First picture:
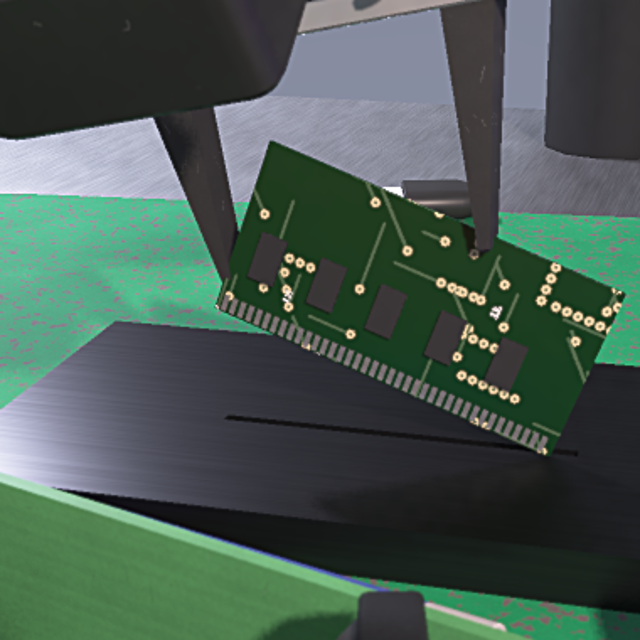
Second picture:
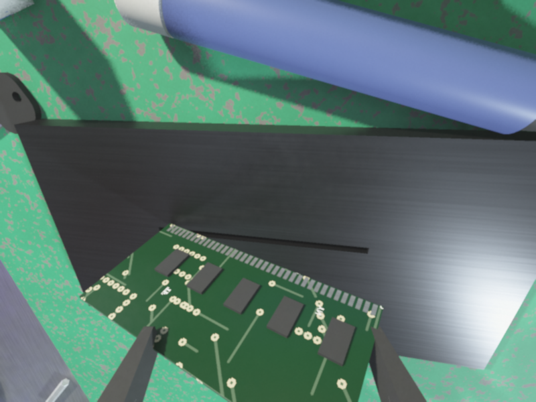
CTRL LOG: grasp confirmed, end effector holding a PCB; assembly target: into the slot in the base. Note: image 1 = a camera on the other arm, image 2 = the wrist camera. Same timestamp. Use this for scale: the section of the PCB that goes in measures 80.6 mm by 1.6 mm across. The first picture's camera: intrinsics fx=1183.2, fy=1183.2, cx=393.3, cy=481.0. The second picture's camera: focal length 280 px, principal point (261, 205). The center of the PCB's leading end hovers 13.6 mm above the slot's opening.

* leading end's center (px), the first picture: (380, 381)
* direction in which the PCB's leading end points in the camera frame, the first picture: [-0.36, 0.86, 0.37]
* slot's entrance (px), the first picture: (396, 434)
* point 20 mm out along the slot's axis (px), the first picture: (395, 351)
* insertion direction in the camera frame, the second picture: [0.19, -0.45, 0.87]
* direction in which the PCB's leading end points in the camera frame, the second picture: [0.50, -0.54, 0.67]

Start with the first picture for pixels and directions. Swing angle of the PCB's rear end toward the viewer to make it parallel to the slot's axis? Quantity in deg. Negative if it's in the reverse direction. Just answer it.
5

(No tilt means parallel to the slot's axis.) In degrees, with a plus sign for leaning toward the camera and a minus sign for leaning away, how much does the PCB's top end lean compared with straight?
-5°
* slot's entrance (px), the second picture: (256, 239)
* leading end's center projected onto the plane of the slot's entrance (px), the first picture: (381, 437)
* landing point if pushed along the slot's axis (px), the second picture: (264, 236)
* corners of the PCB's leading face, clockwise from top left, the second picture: (173, 224), (376, 303), (375, 307), (174, 227)
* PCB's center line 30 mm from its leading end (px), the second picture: (198, 334)

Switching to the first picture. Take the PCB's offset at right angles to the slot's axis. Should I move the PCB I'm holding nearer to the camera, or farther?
I should move it farther.
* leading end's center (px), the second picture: (256, 258)

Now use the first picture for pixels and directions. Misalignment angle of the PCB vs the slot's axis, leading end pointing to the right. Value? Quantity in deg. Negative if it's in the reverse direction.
-21
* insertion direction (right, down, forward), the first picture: [0.00, 0.88, 0.47]

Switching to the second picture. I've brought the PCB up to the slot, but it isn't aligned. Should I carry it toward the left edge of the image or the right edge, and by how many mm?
The left edge, 2 mm
